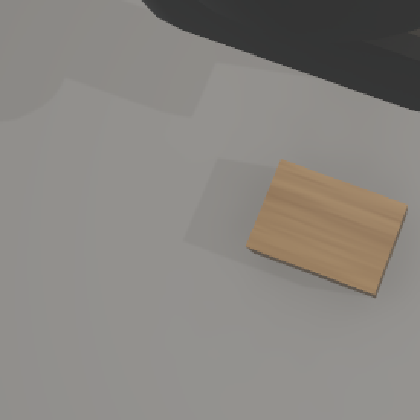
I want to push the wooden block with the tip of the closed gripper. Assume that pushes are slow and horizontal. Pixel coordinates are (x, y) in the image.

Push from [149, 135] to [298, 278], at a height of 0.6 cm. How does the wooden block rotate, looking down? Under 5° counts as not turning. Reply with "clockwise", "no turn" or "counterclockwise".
counterclockwise
